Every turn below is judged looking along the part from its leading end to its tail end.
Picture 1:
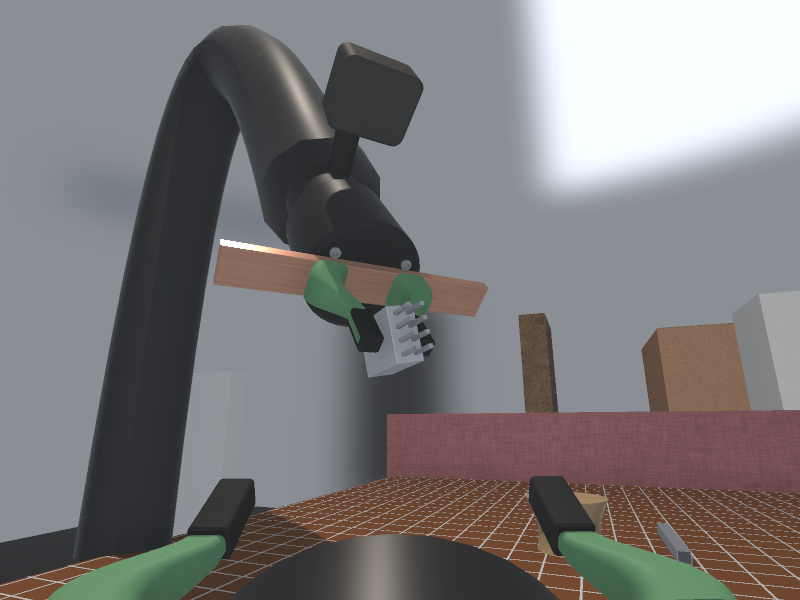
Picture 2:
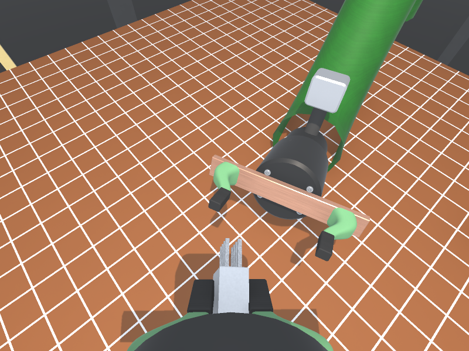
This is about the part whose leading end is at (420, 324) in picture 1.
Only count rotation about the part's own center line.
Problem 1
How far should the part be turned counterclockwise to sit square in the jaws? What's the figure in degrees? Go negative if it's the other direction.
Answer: -10
